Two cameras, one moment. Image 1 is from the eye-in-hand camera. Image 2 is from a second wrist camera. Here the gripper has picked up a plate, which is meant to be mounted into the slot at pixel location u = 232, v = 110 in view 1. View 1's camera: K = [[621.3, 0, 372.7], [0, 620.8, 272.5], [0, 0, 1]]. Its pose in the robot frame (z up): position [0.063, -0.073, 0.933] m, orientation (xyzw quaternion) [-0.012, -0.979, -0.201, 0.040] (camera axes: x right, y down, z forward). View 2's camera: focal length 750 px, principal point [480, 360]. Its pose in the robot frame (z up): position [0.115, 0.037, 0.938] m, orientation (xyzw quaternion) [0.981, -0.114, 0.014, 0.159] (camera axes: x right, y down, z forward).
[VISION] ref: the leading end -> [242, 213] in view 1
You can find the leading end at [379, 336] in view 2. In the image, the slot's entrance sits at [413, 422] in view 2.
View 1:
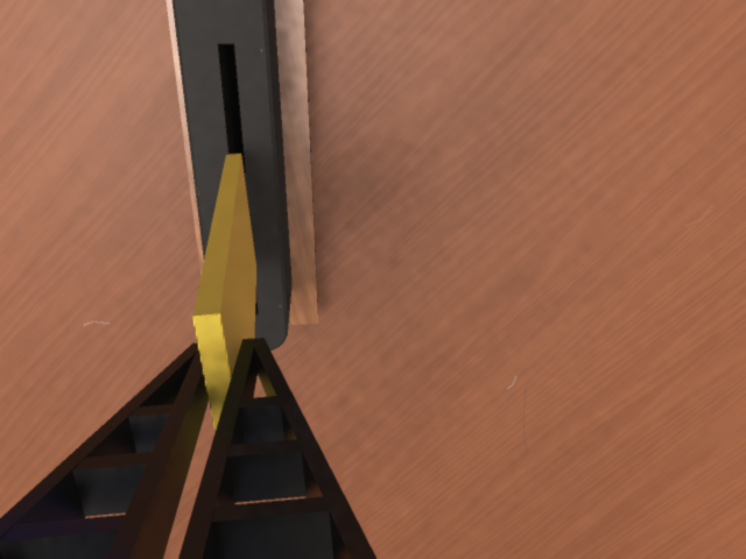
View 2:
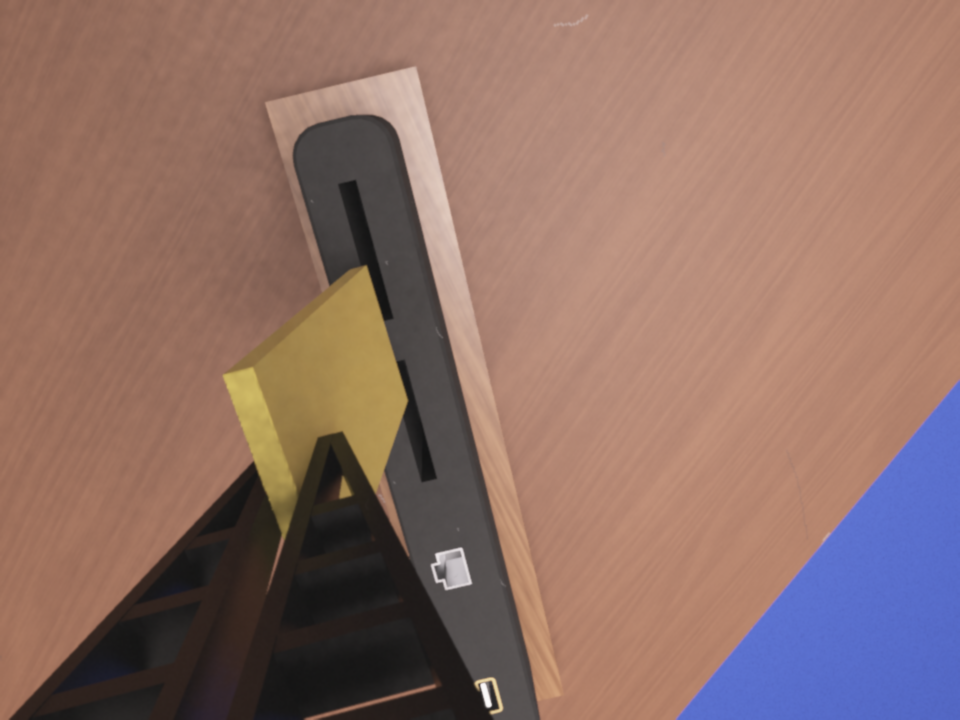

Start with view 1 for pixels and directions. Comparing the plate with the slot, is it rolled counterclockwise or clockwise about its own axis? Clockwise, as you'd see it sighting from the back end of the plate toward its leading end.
counterclockwise
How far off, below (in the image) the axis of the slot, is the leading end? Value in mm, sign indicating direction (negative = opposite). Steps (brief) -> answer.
Leading end at [242, 213], slot at [232, 110]
Gap along the axis ≈ 9.4 mm
Pushed straight in, it lands at [245, 204]
Its miss has a component of 94.4 px down in the image
Scale that way ≈ 3.15 px/mm
Offset = 94.4 / 3.15 = 30.0 mm
Final answer: 30.0
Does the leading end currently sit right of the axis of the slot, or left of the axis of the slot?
right
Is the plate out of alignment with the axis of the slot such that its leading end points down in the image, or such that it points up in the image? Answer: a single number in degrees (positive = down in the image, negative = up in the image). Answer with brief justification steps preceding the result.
Leading end at [242, 213]
50 mm back along its center line: [234, 288]
If it were straight, that would be at [219, 277]
The difference has a component of 11.4 px down in the image
At about 3.84 px/mm, that's 11.4 / 3.84 = 3.0 mm
Its back end leans asin(3.0 / 50) = 3° that way, so its leading end points up in the image
Final answer: -3
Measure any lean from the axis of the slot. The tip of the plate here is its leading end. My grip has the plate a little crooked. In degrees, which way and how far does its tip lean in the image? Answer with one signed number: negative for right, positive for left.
4°
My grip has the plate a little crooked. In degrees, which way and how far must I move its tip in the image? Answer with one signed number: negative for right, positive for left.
-4°
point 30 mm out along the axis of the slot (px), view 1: [217, 128]
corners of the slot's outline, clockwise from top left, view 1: [217, 43], [234, 43], [245, 172], [230, 173]
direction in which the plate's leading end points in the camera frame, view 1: [-0.15, -0.44, 0.88]
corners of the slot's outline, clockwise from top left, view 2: [387, 363], [404, 359], [437, 478], [421, 482]
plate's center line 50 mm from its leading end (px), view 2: [343, 395]
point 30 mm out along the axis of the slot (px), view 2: [410, 469]
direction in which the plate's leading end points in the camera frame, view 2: [0.02, -0.27, 0.96]
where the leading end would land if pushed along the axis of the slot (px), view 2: [381, 326]
